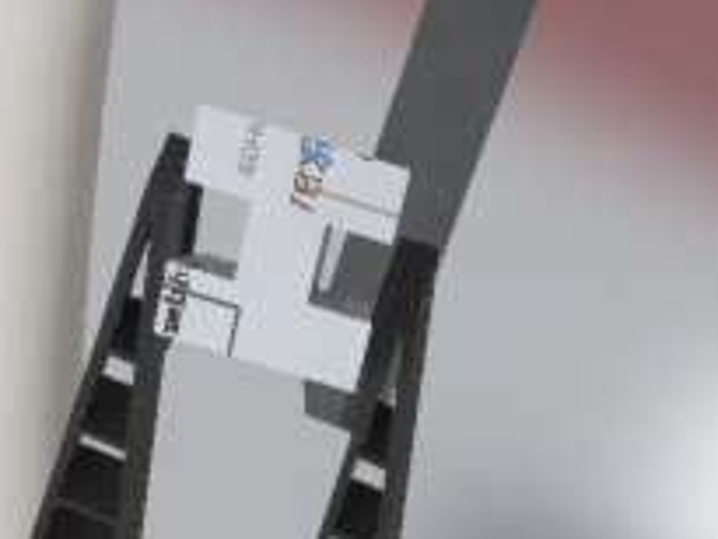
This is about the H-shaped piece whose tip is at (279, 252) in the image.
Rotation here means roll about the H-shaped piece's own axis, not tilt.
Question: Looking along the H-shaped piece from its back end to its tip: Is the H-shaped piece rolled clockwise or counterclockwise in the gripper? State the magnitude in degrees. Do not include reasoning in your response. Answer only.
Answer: clockwise, 6°

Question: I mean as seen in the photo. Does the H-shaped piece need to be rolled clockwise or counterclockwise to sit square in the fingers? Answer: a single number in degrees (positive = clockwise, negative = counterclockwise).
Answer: 6

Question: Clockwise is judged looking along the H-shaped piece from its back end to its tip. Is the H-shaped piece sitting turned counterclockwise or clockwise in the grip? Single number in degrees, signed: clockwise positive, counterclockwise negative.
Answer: 6
